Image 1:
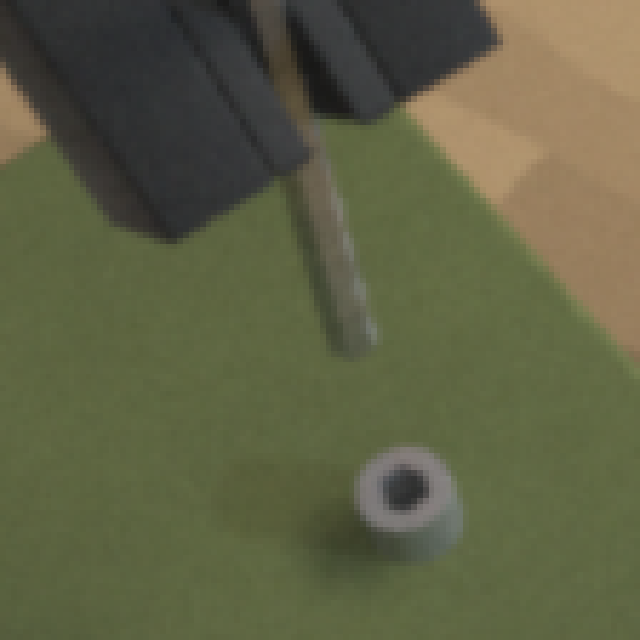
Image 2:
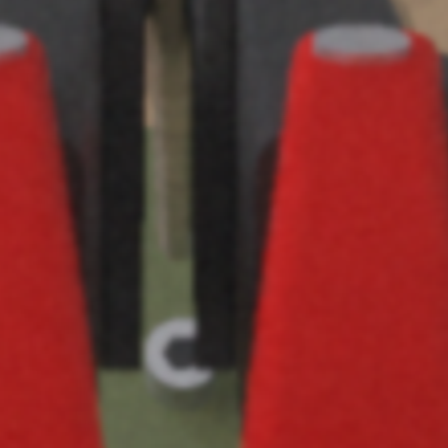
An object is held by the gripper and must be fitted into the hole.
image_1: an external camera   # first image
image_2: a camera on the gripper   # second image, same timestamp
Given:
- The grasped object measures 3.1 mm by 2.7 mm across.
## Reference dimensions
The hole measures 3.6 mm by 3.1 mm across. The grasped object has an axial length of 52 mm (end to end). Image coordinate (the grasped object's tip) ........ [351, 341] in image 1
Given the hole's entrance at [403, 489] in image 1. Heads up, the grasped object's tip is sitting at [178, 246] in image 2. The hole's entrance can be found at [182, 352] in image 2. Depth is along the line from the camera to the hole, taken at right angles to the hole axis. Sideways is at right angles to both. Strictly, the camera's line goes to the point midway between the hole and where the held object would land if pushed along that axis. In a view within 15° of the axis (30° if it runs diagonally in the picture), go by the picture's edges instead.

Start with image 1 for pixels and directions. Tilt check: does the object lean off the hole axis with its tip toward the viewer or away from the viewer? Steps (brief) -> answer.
If it were straight, the object would be seen about 32° from end-on
It's seen about 27° from end-on
Its tail end leans 32 - 27 = 5° toward the viewer, so its tip points away from the viewer
=> Away
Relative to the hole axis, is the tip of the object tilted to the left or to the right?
Left
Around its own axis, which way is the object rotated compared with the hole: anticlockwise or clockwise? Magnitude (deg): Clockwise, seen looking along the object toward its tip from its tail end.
Hard to tell from this view: probably between 22° clockwise and 6° anticlockwise. I'd look again from closer, or from another side.
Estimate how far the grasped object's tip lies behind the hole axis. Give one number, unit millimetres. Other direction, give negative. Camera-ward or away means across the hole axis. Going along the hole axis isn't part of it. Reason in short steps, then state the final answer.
Image 1: tip at [351, 341], hole at [403, 489]
Image 2: tip at [178, 246], hole at [182, 352]
Let g be the gap along the axis, d the offset away from image 1's camera, and s the offset to the right in image 1
s ≈ 0.4 mm
In image 1 it looks 9.6 mm out along the axis: 0.5 g + 0.86 d = 9.6
In image 2 it looks 8.0 mm out along the axis: 0.44 g - 0.88 d + 0.19 s = 8.0
Solving: g = 18.6 mm, d = 0.3 mm
=> +0.3
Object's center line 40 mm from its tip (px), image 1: [260, 16]
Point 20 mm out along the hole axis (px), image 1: [342, 335]
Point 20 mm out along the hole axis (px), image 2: [184, 235]
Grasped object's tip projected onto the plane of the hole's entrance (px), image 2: [177, 355]
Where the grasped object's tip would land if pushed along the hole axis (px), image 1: [407, 483]
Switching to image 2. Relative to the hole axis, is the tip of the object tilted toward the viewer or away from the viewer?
Toward
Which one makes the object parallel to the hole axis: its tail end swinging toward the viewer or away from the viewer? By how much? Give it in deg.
Toward, 5°
